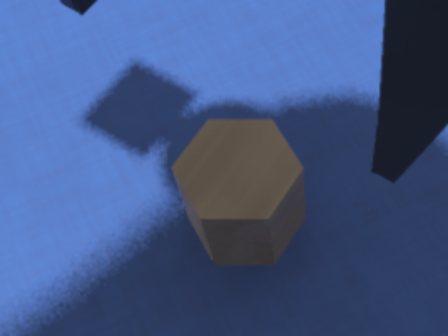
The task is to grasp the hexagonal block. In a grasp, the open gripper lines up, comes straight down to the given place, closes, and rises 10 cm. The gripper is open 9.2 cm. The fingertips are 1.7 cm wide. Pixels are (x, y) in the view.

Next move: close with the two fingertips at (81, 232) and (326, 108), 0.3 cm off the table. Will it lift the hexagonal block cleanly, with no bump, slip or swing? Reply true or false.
false
